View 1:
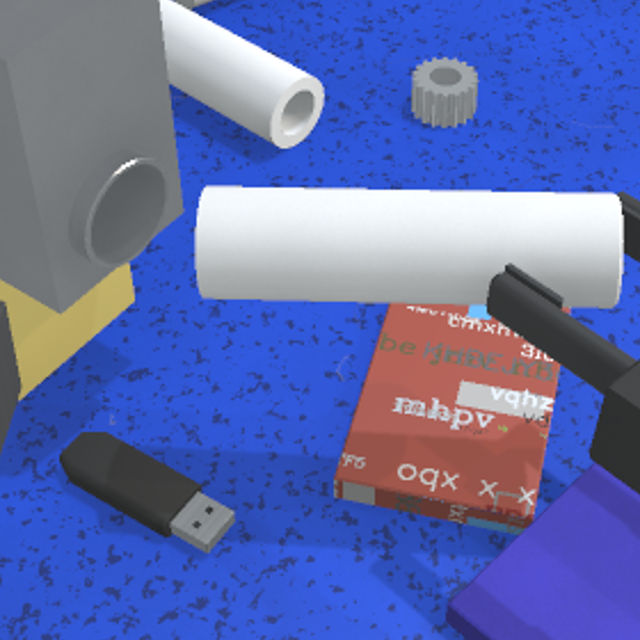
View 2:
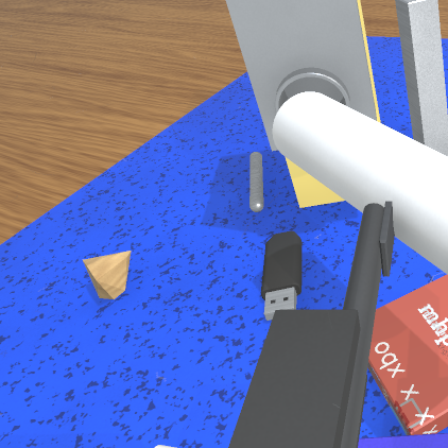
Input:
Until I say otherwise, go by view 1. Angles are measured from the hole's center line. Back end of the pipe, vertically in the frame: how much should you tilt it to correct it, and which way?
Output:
26°, down
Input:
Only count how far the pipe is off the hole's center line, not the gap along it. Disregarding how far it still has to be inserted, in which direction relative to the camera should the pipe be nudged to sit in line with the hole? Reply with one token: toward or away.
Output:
away
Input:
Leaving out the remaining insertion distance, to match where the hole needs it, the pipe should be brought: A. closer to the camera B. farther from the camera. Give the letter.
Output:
B
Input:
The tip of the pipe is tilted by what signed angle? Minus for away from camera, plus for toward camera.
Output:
+19°
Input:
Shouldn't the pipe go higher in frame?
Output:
No
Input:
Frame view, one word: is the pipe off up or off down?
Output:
up
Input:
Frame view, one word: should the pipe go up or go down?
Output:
down
